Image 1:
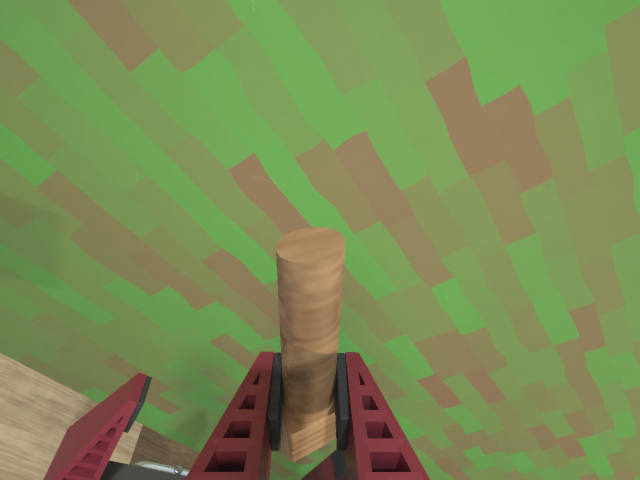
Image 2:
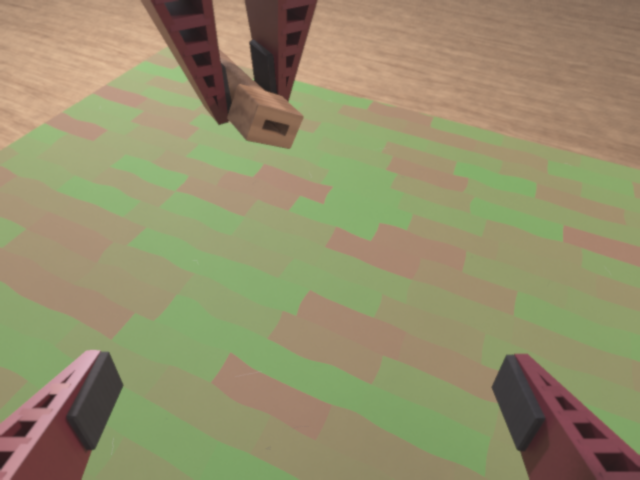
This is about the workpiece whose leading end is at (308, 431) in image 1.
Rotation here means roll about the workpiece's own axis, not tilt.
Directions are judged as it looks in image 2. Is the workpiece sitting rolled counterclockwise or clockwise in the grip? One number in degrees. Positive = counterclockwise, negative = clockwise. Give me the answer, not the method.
-29
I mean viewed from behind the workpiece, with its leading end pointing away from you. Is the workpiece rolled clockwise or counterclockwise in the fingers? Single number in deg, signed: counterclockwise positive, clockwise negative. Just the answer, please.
29
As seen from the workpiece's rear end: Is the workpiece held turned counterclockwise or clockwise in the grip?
Counterclockwise
